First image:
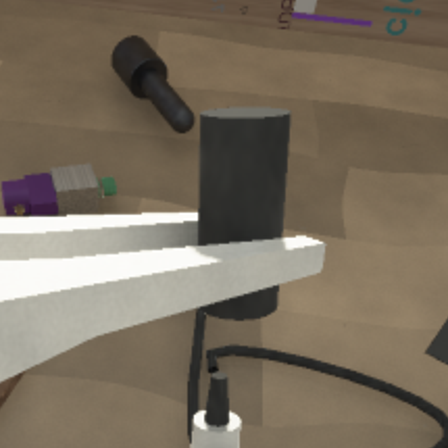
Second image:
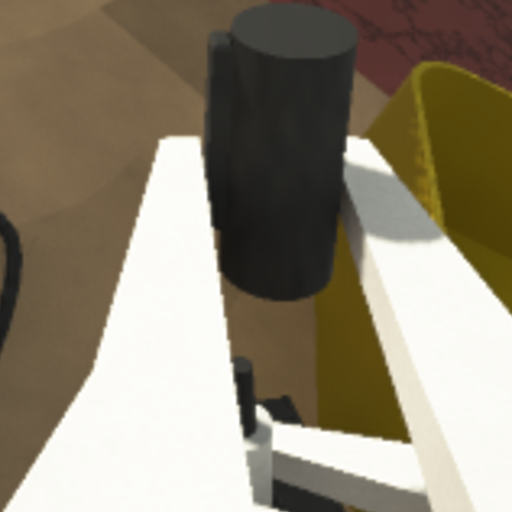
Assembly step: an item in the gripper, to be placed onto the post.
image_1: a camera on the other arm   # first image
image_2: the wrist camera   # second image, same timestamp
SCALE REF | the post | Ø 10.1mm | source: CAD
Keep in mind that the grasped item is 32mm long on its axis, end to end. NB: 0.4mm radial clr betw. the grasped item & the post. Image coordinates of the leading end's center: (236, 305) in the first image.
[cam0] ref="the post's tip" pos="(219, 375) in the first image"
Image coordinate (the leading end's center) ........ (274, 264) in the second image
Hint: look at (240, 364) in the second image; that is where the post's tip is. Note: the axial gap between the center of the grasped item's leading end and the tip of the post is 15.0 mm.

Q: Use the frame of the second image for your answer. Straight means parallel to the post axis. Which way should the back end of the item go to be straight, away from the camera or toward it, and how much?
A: Away from the camera, 2 degrees.
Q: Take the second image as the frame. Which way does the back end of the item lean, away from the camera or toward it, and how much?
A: Toward the camera, 2 degrees.
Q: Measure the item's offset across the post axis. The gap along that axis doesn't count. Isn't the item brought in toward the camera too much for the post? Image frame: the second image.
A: No
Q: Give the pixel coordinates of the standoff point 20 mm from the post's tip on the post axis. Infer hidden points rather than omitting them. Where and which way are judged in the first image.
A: (225, 273)
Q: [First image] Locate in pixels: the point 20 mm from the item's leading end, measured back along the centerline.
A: (241, 191)
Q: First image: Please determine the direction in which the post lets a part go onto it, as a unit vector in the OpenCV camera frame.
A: [0.00, 0.91, 0.41]
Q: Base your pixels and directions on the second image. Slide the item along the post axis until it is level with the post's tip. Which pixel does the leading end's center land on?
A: (269, 363)
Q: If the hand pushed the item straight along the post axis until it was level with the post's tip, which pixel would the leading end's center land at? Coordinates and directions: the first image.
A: (231, 382)
